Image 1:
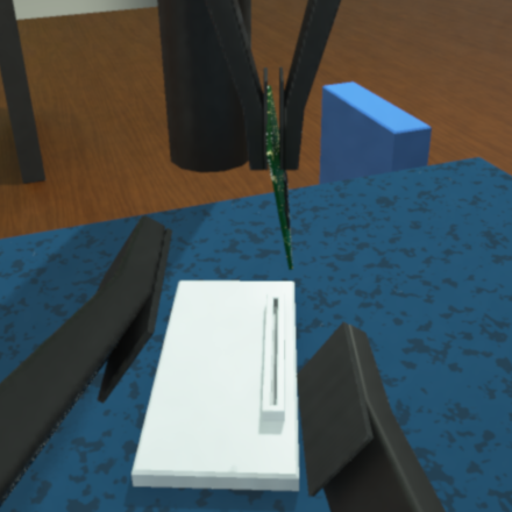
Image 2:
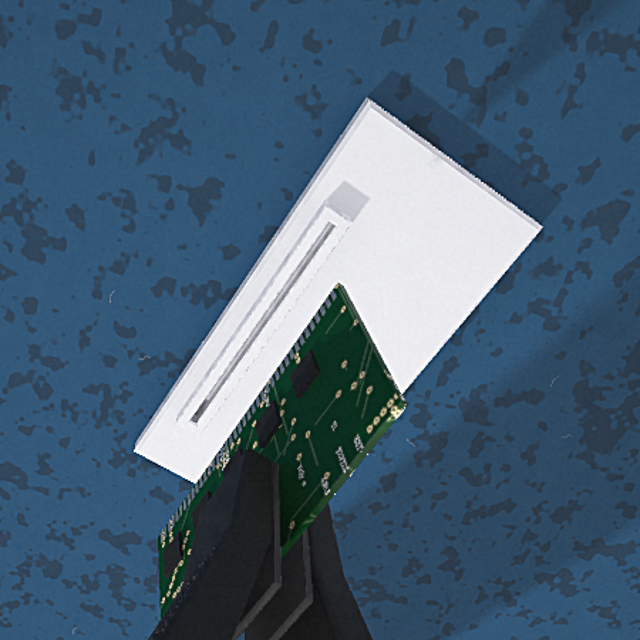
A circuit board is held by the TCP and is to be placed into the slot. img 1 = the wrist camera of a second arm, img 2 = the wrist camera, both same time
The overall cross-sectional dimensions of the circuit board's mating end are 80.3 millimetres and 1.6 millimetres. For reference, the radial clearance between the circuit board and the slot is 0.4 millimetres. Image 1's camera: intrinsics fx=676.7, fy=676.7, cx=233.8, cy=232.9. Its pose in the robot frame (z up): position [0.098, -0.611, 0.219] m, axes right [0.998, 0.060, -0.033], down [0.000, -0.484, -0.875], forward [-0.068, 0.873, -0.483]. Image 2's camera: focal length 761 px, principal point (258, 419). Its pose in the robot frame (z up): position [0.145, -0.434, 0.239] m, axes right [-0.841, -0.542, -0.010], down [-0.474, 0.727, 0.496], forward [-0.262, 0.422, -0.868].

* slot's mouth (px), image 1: (274, 345)
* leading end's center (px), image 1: (288, 219)
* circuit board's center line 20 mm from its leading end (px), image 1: (280, 177)
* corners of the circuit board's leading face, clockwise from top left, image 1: (284, 181), (287, 181), (293, 267), (288, 267)
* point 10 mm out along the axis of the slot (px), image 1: (274, 328)
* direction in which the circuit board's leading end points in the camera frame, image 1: [0.20, 0.86, 0.47]
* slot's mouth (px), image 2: (257, 330)
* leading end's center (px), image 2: (241, 422)
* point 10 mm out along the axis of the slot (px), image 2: (257, 343)
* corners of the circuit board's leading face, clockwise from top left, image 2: (332, 288), (338, 292), (166, 534), (161, 532)
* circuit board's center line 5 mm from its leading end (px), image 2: (244, 435)
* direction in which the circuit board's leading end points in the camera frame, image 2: [-0.13, -0.56, 0.82]
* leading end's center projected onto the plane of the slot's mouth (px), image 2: (248, 311)
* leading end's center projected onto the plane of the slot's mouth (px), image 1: (287, 350)
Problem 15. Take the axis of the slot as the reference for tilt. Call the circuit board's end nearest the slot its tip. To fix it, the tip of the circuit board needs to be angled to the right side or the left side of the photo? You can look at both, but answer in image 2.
It needs to be angled to the right side.
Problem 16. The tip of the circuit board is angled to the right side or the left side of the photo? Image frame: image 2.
It is angled to the left side.
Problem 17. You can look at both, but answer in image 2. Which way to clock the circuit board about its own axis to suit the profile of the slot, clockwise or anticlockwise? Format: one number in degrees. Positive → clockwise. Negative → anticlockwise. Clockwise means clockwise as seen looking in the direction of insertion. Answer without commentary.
1.1
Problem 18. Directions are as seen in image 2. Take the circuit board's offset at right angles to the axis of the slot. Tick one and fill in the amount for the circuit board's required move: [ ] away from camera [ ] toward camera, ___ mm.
Away from camera, 6.4 mm
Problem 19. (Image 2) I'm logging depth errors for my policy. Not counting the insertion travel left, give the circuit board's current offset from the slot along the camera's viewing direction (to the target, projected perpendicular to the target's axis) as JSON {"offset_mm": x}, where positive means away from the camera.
{"offset_mm": -6.4}
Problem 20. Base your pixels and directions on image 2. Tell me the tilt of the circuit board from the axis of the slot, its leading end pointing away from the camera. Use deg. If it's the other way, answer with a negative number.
-4.6
